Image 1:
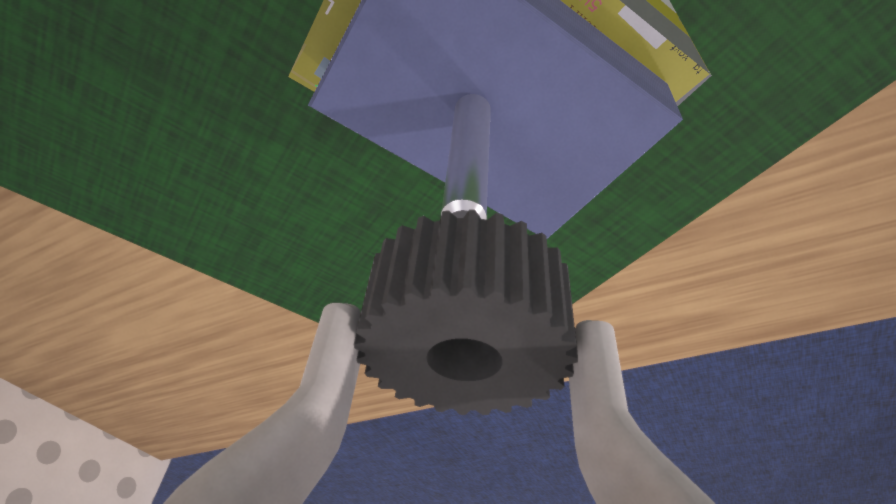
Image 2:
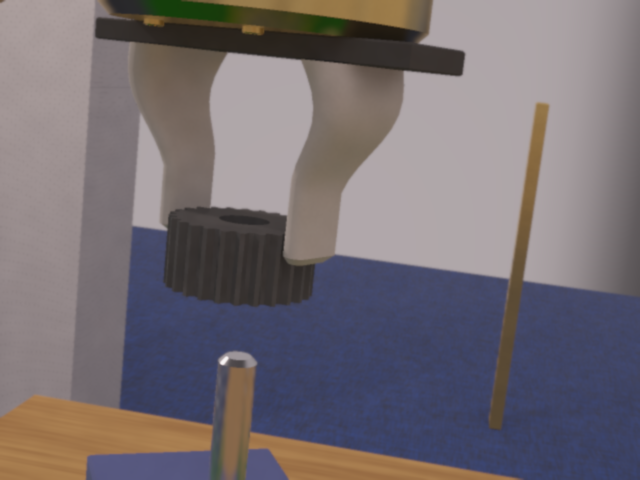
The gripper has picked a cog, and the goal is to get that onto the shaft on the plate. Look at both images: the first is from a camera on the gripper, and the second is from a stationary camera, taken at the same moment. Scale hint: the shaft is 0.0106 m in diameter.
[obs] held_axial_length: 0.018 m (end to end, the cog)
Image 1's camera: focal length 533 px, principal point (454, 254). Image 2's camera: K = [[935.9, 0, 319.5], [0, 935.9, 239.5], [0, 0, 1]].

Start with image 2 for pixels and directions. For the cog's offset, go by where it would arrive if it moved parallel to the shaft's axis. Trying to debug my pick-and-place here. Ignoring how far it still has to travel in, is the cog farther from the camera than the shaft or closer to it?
Farther
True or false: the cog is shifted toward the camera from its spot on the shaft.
False
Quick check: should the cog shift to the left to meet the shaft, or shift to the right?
It should shift to the right.
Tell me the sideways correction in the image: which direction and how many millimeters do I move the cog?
Right, 1.8 mm
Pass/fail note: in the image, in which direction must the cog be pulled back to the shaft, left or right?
Right
